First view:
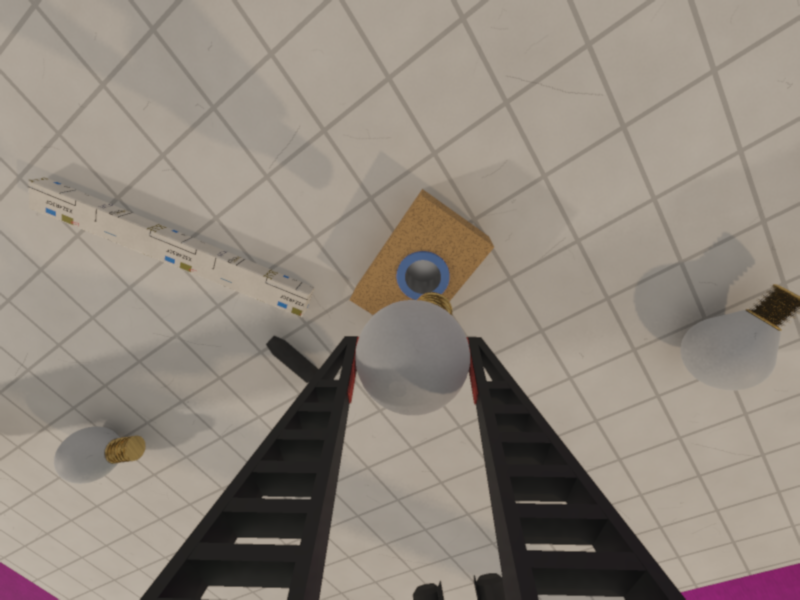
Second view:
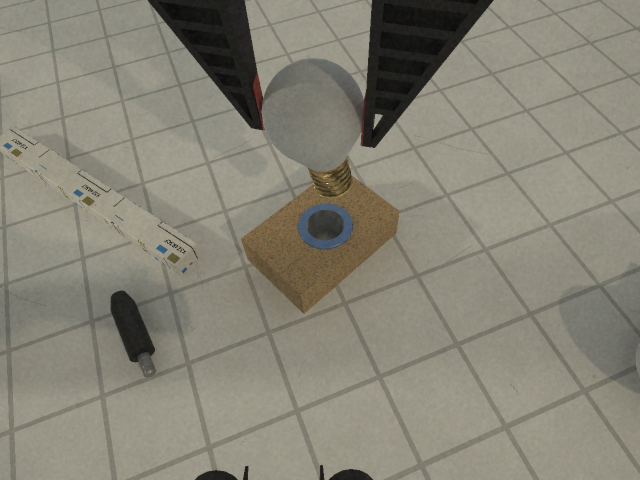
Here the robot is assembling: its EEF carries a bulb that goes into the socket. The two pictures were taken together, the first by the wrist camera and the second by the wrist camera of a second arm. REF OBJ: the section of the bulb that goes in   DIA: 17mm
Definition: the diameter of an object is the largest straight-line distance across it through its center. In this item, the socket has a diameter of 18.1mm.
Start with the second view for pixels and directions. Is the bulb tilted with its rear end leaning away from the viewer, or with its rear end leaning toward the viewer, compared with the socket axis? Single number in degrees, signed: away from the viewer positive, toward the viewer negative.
4
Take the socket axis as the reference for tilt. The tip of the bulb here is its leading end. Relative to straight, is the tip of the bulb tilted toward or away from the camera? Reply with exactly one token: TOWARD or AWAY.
TOWARD
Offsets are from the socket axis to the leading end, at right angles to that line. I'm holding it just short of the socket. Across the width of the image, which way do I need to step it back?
To the left.
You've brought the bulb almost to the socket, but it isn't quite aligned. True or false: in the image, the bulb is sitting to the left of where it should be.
False
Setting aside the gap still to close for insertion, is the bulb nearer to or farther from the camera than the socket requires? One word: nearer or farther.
nearer
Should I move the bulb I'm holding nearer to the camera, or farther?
I should move it farther.
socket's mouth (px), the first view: [422, 277]
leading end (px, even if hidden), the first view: [433, 309]
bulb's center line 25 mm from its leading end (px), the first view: [421, 337]
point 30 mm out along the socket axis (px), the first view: [420, 302]
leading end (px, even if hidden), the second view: [333, 185]
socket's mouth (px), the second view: [325, 224]
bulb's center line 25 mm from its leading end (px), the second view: [321, 141]
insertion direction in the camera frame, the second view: [0.05, 0.56, 0.83]
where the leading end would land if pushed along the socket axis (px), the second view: [335, 229]
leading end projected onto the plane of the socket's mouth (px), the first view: [433, 281]
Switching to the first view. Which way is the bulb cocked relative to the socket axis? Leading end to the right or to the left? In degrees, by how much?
10° right
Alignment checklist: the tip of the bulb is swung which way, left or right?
right
